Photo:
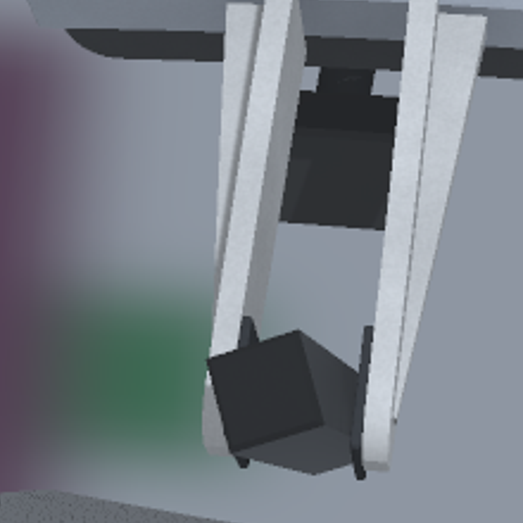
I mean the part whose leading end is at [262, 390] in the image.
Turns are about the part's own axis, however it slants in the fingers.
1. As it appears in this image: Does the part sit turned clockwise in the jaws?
No
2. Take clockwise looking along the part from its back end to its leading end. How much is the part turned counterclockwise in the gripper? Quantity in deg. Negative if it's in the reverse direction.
-21
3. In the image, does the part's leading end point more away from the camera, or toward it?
Toward
